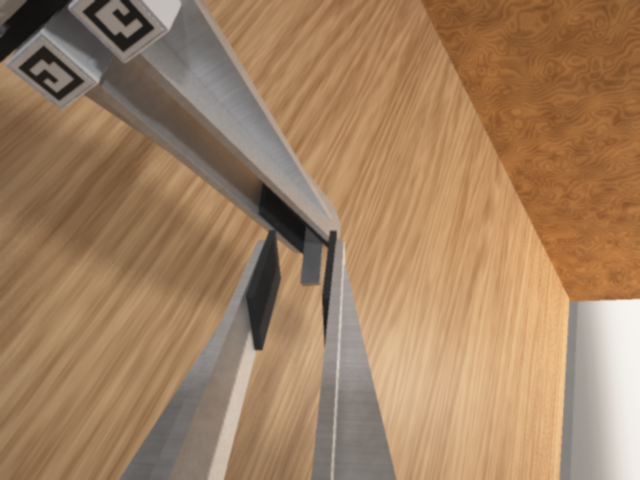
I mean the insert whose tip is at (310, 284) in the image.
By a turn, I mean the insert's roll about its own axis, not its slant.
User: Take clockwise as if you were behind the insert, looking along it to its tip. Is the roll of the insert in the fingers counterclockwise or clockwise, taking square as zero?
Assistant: counterclockwise

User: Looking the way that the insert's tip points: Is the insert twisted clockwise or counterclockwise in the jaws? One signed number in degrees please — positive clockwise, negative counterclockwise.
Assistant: -18

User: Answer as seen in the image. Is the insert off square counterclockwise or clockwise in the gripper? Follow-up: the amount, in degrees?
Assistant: clockwise, 18°
